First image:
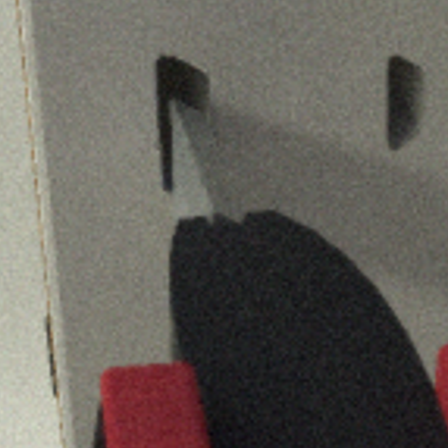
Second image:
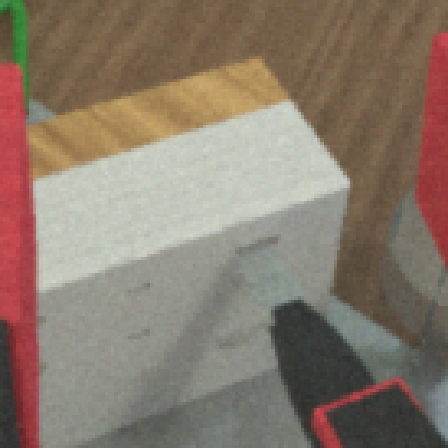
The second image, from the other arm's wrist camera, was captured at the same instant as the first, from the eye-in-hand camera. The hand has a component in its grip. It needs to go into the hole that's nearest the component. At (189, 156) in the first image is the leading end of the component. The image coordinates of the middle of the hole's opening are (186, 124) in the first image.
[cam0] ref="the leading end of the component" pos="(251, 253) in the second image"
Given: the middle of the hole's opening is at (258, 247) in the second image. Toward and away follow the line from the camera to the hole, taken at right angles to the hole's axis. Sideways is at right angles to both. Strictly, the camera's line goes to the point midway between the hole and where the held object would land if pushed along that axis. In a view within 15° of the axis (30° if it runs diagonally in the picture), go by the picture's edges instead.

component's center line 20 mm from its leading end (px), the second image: (291, 323)
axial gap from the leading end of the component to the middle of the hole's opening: 1.0 mm
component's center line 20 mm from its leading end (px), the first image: (235, 280)
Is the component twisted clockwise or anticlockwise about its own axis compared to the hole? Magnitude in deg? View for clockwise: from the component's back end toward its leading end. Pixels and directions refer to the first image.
clockwise, 2°
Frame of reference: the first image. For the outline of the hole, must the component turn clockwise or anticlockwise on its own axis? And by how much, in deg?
anticlockwise, 2°
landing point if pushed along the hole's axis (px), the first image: (188, 151)
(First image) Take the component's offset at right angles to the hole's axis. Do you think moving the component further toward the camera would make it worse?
No
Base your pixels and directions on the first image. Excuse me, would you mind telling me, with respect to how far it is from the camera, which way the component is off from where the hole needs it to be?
Too far from the camera
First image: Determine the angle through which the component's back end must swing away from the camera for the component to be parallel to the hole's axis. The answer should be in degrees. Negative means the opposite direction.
-1
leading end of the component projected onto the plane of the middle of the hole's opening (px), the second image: (249, 250)
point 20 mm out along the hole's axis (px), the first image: (220, 242)
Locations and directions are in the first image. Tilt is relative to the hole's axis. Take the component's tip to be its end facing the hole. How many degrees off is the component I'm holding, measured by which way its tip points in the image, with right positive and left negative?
-2°
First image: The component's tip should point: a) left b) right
b
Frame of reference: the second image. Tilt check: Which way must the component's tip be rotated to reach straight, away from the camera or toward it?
The tip must be rotated 2° away from the camera.
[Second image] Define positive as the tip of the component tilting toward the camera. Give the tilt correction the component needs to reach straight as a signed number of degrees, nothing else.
-2
